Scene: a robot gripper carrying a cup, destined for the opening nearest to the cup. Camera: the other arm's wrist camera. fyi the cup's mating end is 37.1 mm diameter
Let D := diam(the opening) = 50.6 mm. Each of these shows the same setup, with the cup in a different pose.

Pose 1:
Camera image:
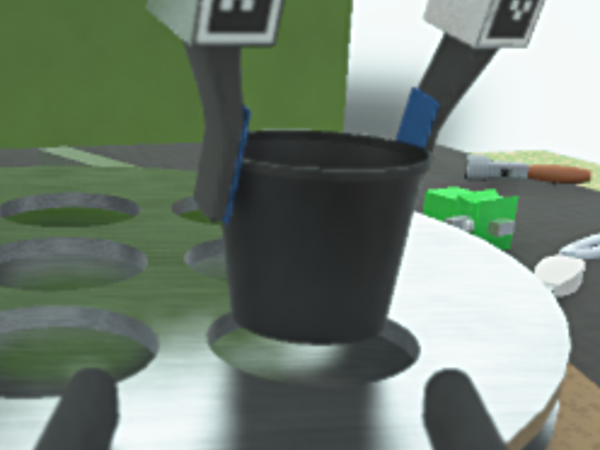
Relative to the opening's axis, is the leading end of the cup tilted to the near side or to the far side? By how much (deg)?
0°
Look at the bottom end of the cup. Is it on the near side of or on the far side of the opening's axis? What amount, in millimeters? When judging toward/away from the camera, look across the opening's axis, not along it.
Far side, 2.7 mm
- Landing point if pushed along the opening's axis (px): (307, 333)
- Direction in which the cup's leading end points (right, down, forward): [-0.05, 0.93, 0.36]
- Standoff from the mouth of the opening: 5.0 mm

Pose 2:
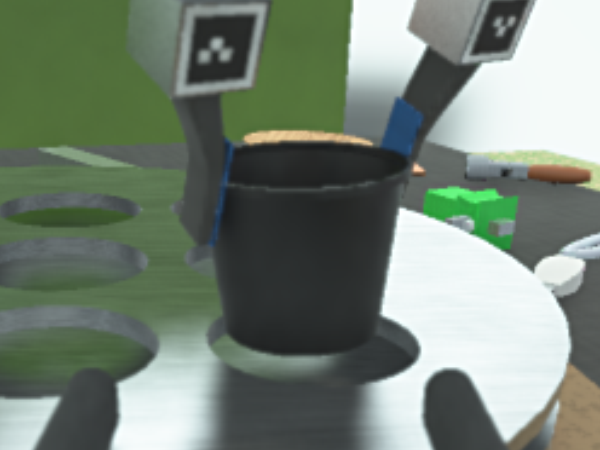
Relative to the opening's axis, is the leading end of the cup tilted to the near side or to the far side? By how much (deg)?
Far side, 2°
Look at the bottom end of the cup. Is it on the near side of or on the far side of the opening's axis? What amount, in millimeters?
Far side, 5.2 mm
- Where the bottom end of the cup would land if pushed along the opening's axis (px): (301, 329)
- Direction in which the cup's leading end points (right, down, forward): [0.02, 0.92, 0.39]
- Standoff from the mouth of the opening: 1.5 mm

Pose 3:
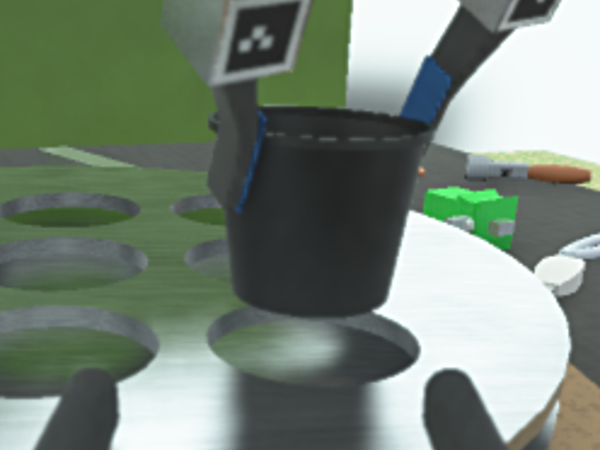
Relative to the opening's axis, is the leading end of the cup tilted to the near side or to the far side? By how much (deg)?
0°
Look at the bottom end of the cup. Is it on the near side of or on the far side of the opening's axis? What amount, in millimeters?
Far side, 4.2 mm
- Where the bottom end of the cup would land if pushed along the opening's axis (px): (307, 331)
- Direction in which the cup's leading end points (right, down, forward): [-0.05, 0.93, 0.36]
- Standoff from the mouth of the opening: 10.7 mm

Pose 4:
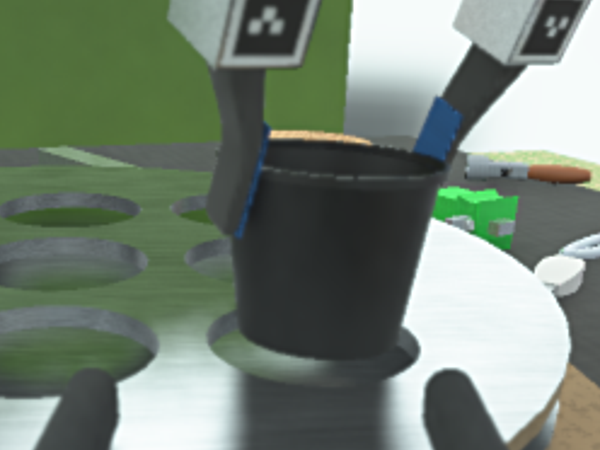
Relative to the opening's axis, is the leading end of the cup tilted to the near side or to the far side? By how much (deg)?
Near side, 1°
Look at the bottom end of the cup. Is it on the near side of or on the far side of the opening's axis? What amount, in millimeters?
Near side, 4.6 mm
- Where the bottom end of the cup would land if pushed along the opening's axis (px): (316, 346)
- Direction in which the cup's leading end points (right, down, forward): [-0.06, 0.94, 0.34]
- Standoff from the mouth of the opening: 4.5 mm

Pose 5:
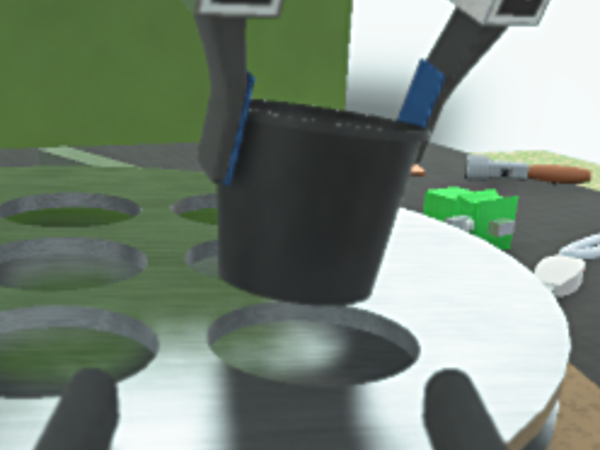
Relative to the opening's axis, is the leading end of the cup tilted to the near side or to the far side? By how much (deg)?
Near side, 4°
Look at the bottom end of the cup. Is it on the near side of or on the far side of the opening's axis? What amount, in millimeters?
Far side, 6.4 mm
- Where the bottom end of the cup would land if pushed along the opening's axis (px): (292, 326)
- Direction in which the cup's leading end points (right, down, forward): [-0.14, 0.94, 0.30]
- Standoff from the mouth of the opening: 11.9 mm

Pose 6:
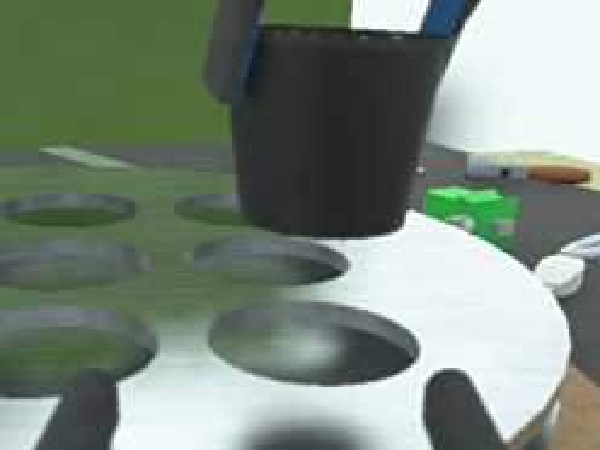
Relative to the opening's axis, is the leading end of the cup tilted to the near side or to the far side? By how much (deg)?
0°
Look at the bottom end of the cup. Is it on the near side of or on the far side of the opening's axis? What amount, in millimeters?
0.0 mm
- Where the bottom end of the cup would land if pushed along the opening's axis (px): (313, 338)
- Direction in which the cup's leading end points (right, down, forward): [-0.05, 0.93, 0.36]
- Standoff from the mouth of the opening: 29.7 mm

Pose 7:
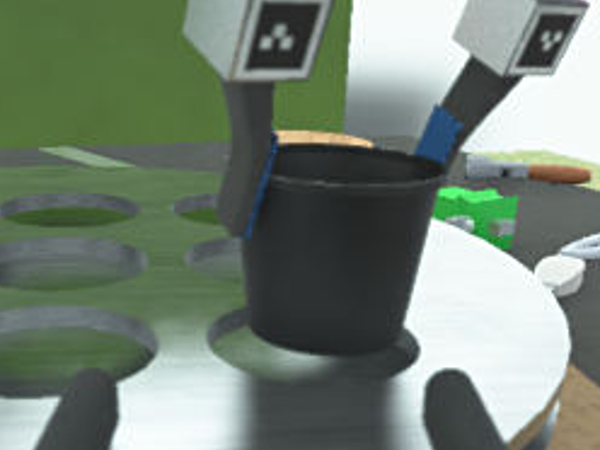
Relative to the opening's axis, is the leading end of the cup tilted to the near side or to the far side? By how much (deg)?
0°
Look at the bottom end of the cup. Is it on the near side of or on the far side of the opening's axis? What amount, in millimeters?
Far side, 4.2 mm
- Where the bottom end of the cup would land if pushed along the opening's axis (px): (324, 332)
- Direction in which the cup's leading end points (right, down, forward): [-0.05, 0.93, 0.36]
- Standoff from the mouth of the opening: 1.9 mm

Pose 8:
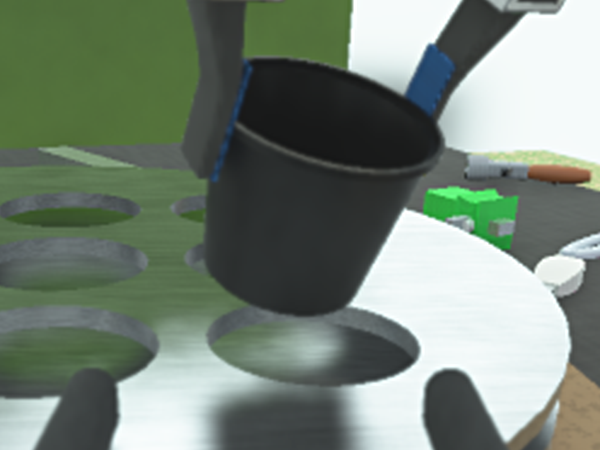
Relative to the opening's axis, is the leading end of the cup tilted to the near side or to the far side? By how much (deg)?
Far side, 16°
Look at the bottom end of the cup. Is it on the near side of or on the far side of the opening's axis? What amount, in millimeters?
Far side, 1.4 mm
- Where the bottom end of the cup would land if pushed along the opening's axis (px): (278, 333)
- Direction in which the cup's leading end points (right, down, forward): [-0.23, 0.77, 0.60]
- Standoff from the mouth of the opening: 17.3 mm
